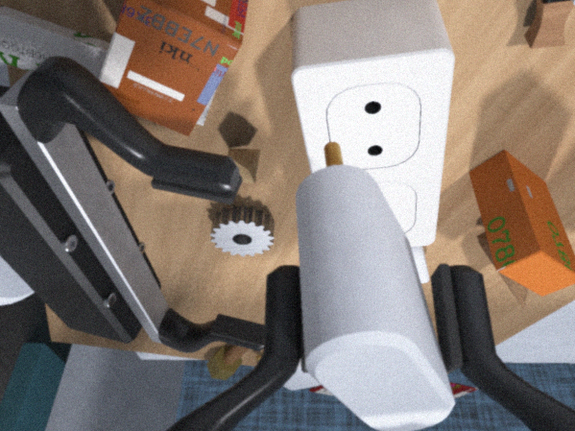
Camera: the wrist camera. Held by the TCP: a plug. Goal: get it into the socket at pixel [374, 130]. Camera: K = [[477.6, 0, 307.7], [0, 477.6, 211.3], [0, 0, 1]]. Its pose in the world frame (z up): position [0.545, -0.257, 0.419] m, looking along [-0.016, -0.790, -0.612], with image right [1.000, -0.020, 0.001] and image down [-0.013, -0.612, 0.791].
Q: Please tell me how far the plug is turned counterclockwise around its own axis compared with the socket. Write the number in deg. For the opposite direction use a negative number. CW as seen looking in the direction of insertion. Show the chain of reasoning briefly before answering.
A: Across its leading end, its midline runs from (339, 175) to (354, 169)
Matched to the socket, that would run from (339, 173) to (354, 170)
So it's rolled about 18° counterclockwise
Answer: +18
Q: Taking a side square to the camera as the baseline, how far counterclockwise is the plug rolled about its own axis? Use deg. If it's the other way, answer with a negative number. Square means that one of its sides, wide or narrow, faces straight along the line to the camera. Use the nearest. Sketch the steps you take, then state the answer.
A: Across its leading end, its midline runs from (339, 175) to (354, 169)
Square to the camera, that would run from (339, 173) to (354, 170)
So it's rolled about 16° counterclockwise
Answer: +16
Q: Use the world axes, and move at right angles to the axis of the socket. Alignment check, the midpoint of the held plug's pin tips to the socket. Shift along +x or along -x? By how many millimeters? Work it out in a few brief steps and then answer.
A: Move right ≈ 9.1 mm, along [0.99, 0.14, 0.00]
Move farther from the camera ≈ 14.9 mm, along [0.14, -0.99, 0.00]
x: 9.1 × 0.99 + 14.9 × 0.14 = 11.1 mm
Answer: 11.1 mm +x
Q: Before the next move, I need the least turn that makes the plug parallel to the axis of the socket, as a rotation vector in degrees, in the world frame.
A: [7, -4, 0]
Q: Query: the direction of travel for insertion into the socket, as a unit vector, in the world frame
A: [0.00, 0.00, -1.00]
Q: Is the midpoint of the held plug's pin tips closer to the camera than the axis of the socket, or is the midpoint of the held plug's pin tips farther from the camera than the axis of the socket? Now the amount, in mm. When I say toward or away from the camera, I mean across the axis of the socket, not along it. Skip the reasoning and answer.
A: 14.9 mm closer
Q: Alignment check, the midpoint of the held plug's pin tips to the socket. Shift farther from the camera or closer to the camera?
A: Farther
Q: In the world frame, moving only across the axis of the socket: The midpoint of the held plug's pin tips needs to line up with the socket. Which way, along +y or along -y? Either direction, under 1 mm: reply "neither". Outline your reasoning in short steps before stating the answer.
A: Move right ≈ 9.1 mm, along [0.99, 0.14, 0.00]
Move farther from the camera ≈ 14.9 mm, along [0.14, -0.99, 0.00]
y: 9.1 × 0.14 + 14.9 × -0.99 = -13.5 mm
Answer: -y
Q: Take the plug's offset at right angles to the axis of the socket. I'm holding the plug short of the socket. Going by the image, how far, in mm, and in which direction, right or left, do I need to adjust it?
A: 9.1 mm, right
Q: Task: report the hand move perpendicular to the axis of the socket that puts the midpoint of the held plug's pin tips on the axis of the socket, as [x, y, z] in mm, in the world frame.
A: [11.0, -13.5, 0.0]
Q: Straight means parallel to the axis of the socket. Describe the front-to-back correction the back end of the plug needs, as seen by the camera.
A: Leaning away from the camera
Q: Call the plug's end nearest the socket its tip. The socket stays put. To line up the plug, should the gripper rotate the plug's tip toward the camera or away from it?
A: Rotate the tip 7° toward the camera.
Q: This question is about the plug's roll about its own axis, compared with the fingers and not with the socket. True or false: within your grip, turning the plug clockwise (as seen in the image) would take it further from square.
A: False
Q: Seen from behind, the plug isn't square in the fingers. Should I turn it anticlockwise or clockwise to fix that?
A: clockwise
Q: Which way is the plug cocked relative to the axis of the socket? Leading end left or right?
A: Left
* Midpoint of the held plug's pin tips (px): (346, 172)
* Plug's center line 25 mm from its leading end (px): (359, 242)
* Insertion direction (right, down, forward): [0.00, -0.79, 0.61]
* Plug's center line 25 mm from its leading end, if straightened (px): (352, 250)
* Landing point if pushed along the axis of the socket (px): (341, 97)
